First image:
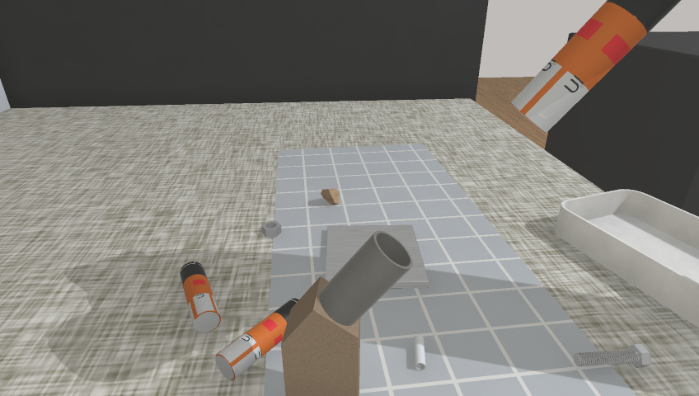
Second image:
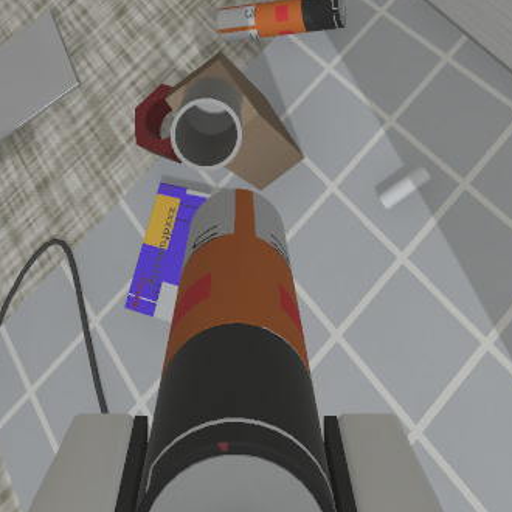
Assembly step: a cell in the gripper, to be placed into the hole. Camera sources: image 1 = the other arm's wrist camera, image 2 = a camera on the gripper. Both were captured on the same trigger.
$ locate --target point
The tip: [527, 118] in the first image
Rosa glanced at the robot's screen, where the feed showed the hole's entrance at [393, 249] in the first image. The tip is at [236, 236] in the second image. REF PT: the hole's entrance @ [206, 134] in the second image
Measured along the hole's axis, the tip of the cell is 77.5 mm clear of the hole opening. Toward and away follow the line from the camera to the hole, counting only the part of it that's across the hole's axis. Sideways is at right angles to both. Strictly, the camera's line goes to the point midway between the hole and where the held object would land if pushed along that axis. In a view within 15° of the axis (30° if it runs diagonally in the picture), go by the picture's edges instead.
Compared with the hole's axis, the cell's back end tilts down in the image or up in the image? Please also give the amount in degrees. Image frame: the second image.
0.0°
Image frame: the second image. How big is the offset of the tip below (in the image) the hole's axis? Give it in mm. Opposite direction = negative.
-0.3
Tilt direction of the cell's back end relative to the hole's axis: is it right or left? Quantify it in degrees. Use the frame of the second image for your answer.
0.0°
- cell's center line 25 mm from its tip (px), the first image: [577, 67]
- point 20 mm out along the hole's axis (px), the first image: [422, 218]
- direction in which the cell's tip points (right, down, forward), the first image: [-0.60, 0.70, 0.39]
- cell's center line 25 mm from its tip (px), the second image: [236, 306]
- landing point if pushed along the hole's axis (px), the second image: [237, 133]
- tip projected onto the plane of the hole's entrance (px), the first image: [402, 246]
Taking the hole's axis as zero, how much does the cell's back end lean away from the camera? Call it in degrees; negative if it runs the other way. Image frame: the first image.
0.0
